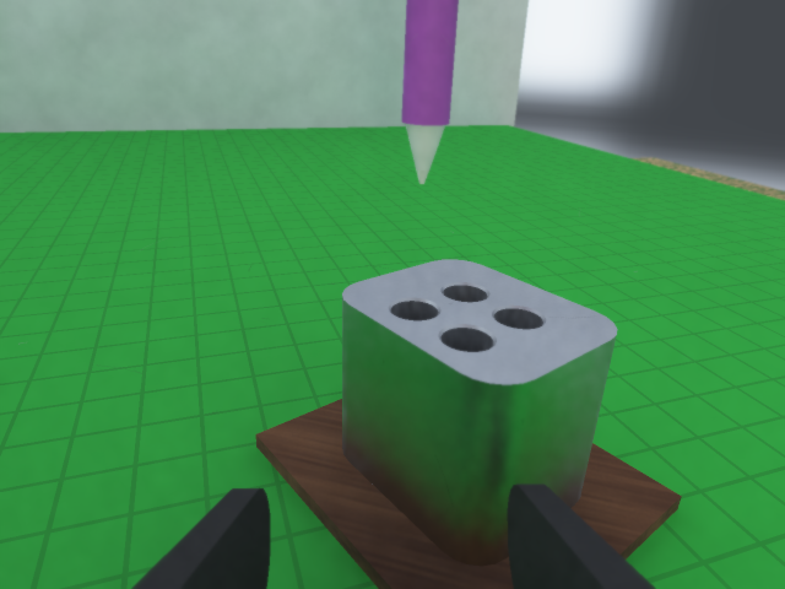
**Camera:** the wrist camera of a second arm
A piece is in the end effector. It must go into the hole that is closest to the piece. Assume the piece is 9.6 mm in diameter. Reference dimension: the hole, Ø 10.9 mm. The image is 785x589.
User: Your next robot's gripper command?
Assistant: It's lined up and straight, so slide it straight in.
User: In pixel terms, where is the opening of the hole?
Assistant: [414, 308]
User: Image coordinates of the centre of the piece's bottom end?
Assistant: [421, 183]
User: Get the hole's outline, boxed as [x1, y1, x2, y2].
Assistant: [390, 298, 438, 319]
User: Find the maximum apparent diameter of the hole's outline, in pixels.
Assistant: 47 px
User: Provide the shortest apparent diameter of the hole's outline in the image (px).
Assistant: 21 px
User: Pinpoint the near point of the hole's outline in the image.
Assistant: [414, 319]
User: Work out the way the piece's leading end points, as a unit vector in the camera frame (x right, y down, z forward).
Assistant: [-0.03, 0.92, 0.40]
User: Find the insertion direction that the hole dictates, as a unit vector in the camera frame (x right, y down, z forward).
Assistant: [-0.03, 0.92, 0.40]
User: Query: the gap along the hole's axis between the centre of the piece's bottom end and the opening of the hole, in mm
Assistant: 28.9 mm
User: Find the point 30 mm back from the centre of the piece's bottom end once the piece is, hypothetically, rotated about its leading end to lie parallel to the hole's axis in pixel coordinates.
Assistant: [431, 24]
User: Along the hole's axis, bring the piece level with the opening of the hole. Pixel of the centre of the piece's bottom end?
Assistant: [414, 308]
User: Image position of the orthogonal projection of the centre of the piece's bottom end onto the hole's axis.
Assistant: [421, 183]
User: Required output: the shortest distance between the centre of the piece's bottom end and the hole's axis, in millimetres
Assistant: 0.0 mm
